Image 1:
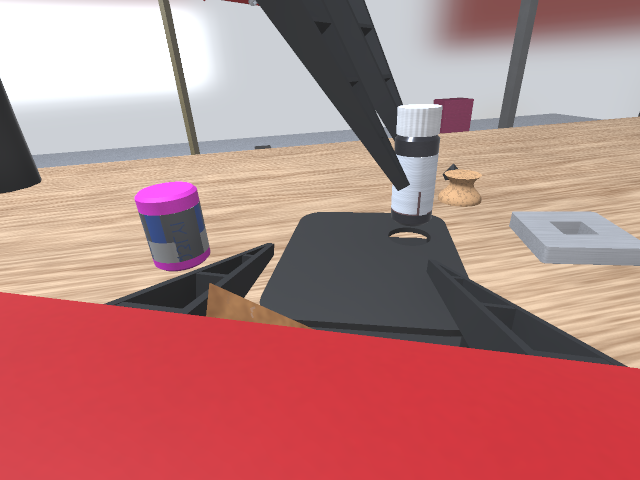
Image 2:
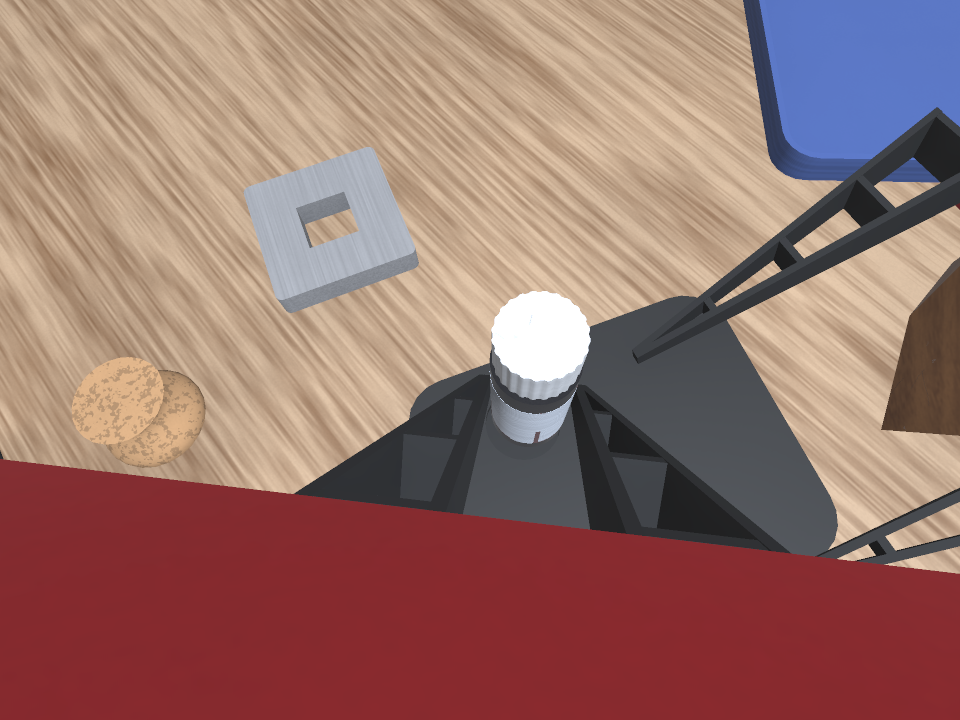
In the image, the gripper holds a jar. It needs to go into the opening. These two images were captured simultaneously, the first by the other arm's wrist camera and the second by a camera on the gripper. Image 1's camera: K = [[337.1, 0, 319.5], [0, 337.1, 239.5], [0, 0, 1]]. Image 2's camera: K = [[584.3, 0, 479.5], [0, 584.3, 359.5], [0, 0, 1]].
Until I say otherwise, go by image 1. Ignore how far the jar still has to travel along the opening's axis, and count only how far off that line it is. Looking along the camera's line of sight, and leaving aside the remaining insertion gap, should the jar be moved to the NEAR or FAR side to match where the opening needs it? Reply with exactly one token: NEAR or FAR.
FAR
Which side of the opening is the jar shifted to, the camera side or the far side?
The camera side, 1 mm.
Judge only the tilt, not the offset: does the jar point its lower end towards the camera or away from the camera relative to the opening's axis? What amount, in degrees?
0°
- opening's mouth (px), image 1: x=409, y=236
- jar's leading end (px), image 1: x=410, y=219
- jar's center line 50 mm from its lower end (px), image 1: x=418, y=121
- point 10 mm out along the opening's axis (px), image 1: x=410, y=219
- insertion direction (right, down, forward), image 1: [0.04, 0.89, 0.45]
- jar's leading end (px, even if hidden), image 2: x=527, y=413
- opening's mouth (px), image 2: x=522, y=422
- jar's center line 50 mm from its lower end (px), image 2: x=538, y=347
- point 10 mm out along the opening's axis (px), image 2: x=524, y=413
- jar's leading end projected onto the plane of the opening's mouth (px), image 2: x=525, y=422
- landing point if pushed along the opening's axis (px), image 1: x=409, y=236
